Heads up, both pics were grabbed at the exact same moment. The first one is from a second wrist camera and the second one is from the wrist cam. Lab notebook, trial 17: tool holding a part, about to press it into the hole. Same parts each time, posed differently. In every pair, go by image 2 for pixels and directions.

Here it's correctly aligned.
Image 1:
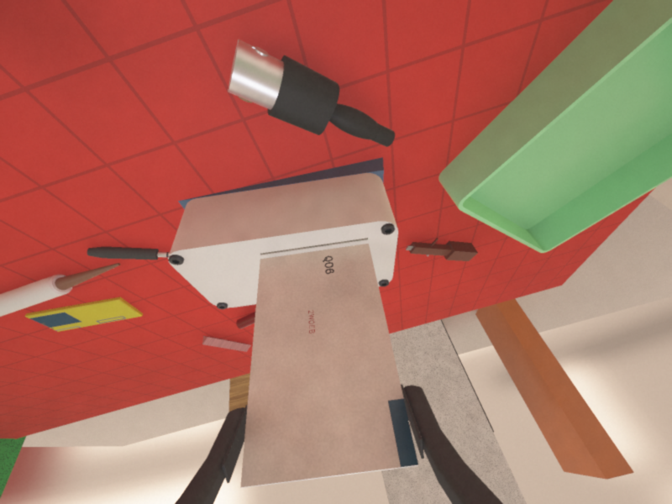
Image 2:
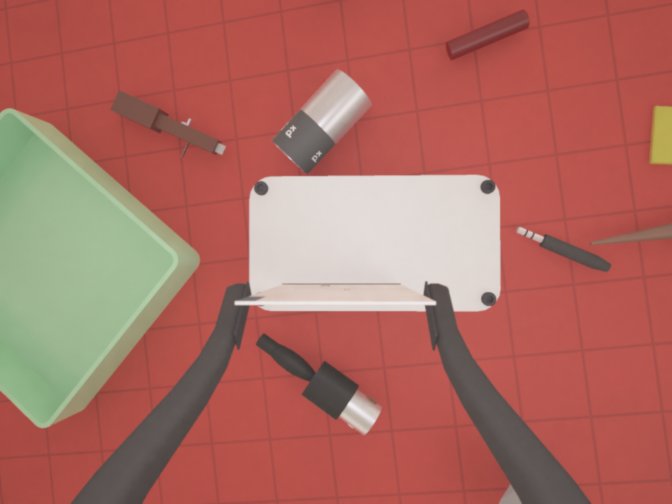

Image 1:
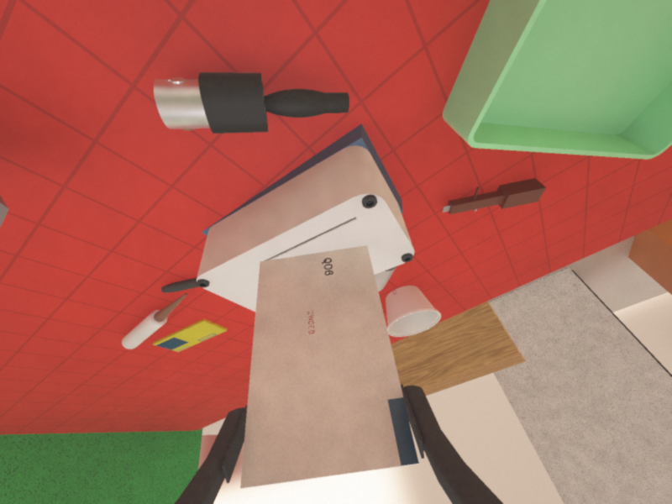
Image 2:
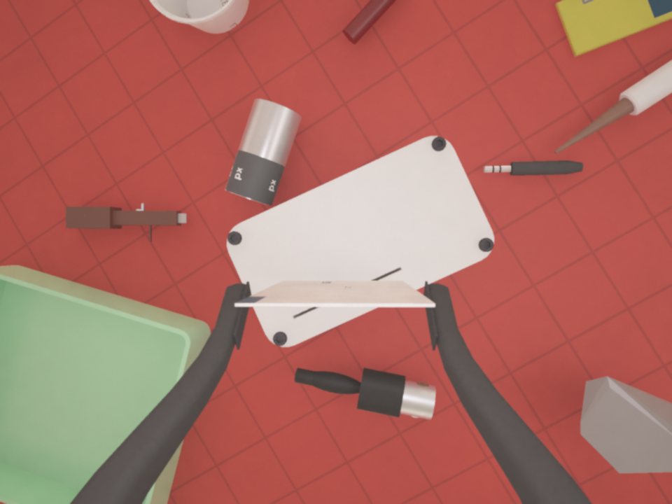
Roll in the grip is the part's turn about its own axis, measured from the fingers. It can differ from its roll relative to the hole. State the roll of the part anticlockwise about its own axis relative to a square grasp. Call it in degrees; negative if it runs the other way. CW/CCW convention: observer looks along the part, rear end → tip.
0
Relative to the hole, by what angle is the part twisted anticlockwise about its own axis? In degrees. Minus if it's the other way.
-24
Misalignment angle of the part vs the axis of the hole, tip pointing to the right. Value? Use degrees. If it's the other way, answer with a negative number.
1
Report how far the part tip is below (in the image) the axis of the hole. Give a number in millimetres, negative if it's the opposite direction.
-5
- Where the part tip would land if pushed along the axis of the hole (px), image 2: [342, 281]

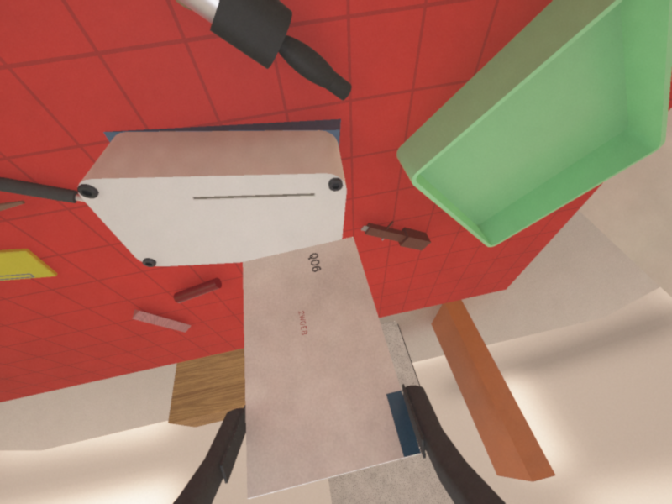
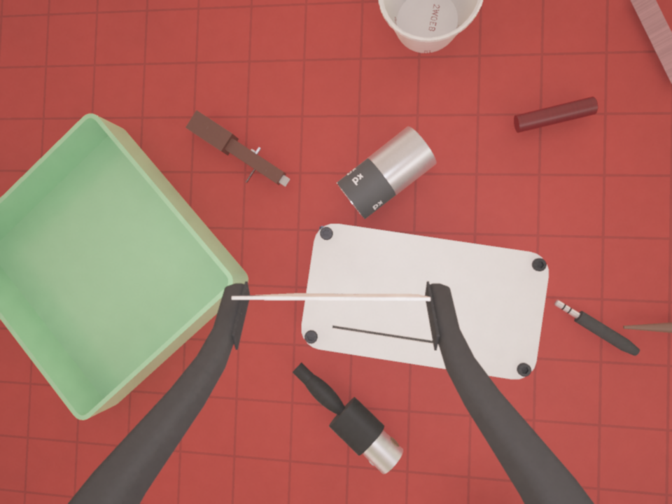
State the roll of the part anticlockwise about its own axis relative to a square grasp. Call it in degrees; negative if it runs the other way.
0
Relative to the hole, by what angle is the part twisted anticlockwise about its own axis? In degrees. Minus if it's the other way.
9
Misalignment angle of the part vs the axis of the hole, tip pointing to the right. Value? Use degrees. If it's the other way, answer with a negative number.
6
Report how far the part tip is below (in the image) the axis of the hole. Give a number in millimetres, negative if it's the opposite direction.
-21
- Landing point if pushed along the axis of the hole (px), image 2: [356, 291]

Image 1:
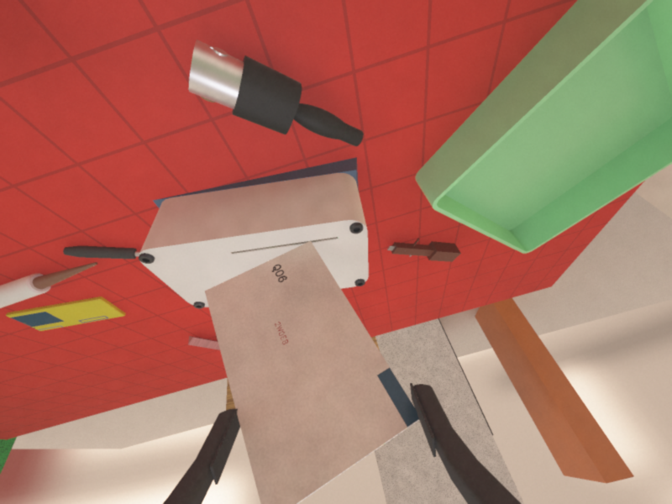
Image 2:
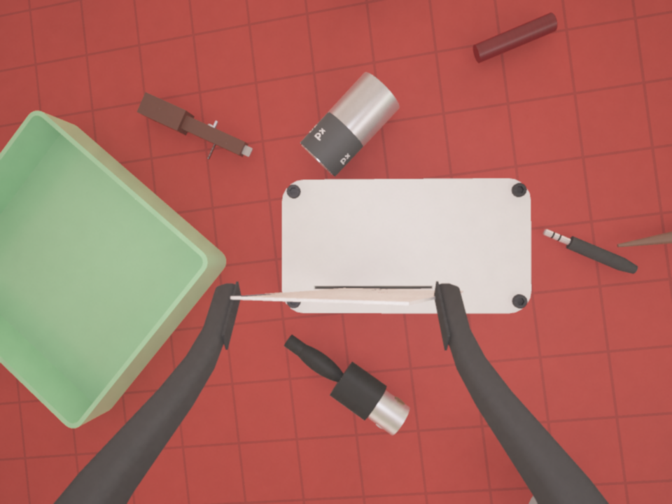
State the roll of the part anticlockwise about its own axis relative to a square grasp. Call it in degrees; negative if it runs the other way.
0
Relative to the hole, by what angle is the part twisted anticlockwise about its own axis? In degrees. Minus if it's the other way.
0
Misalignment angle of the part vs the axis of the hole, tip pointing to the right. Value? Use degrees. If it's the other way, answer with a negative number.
22
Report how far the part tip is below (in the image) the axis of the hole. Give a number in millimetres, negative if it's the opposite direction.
1
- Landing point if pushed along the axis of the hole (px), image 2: [398, 288]
